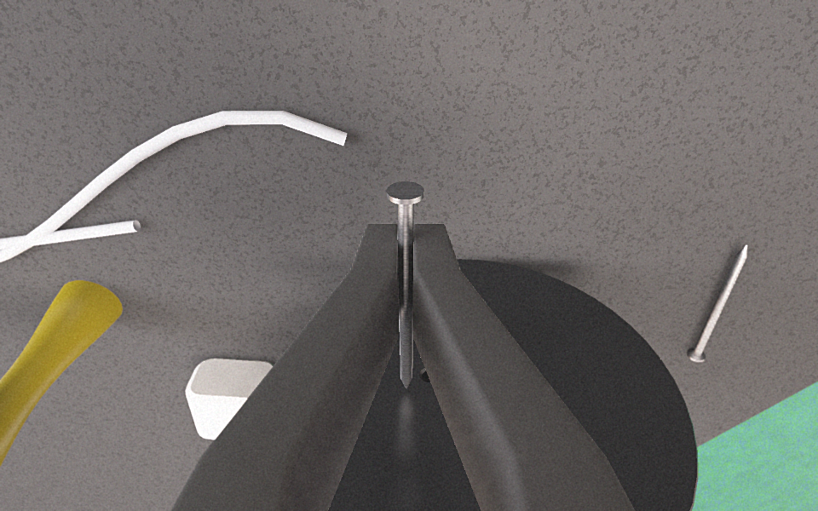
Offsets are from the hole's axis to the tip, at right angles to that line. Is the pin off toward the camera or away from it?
toward
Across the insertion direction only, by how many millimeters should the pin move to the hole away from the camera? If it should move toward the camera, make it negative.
+6 mm
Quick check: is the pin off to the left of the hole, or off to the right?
It's off to the left.
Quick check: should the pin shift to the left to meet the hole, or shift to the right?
It should shift to the right.
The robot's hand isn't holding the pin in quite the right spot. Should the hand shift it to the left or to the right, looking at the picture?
It should shift it to the right.
